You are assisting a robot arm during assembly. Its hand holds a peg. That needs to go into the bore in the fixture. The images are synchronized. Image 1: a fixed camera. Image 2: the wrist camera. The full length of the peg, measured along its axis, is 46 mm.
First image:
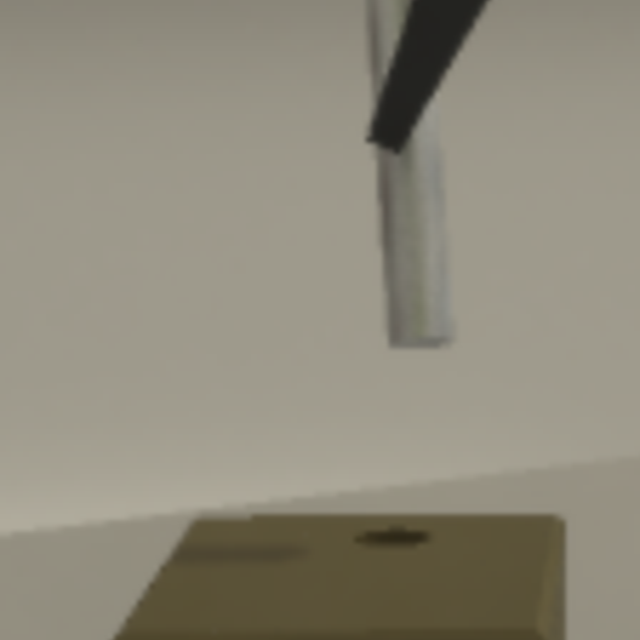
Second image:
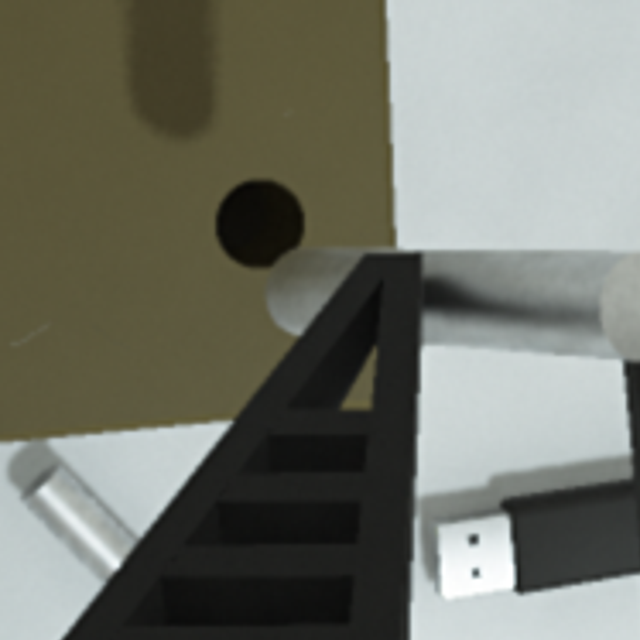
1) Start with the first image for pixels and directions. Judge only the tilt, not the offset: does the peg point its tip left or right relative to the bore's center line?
Right
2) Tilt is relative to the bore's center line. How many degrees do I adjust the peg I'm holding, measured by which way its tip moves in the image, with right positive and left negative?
-2°
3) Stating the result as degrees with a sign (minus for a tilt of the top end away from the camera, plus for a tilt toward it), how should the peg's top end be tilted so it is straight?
+19°
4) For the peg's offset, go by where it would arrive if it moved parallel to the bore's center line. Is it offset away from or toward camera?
Toward
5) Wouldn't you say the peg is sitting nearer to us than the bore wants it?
Yes
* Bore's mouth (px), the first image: [392, 538]
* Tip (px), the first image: [421, 343]
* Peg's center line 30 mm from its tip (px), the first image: [404, 85]
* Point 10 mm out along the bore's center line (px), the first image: [390, 453]
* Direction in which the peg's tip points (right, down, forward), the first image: [0.07, 1.00, -0.05]
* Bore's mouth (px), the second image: [260, 224]
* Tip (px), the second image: [303, 291]
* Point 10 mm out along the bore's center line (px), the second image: [280, 232]
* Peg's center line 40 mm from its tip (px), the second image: [590, 304]
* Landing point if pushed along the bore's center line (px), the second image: [255, 265]
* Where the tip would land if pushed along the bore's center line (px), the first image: [426, 539]
